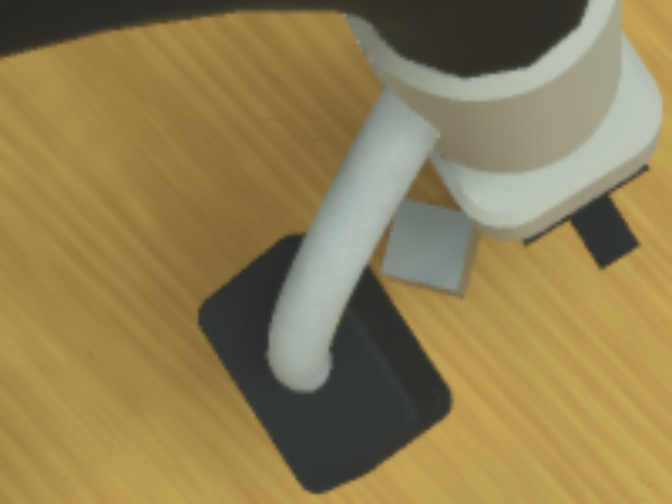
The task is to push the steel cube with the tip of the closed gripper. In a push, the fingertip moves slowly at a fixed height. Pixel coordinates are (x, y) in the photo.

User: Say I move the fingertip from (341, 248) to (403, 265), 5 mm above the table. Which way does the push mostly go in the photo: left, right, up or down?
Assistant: right

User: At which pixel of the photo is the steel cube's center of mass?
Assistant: (432, 249)

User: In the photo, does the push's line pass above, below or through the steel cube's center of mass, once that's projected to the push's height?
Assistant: Below it

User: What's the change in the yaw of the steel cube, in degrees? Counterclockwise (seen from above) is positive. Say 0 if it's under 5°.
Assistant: 37
